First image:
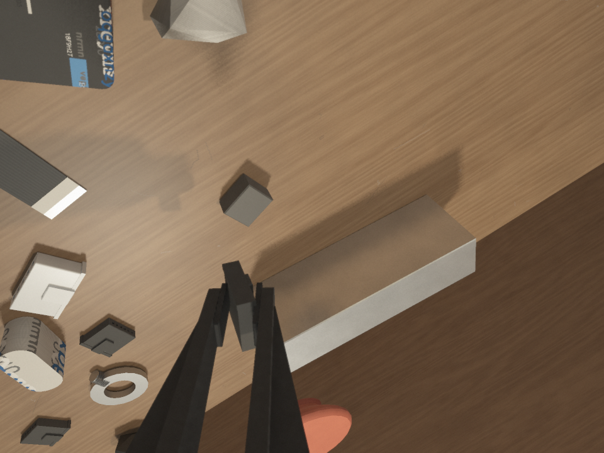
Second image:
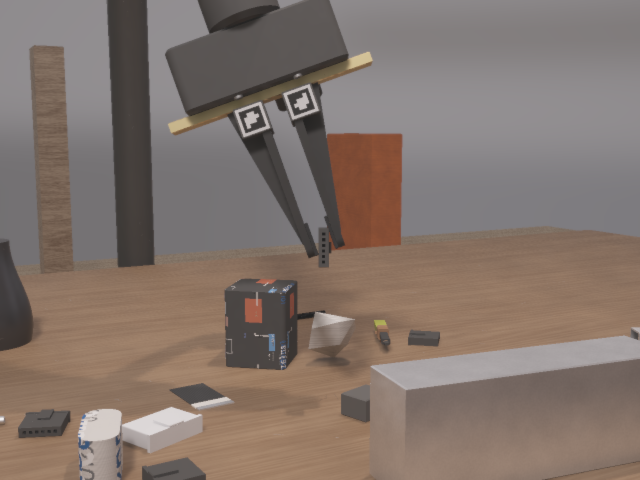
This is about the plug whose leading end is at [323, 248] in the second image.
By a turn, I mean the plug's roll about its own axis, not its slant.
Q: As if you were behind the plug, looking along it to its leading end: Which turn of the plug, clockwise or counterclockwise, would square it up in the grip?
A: clockwise
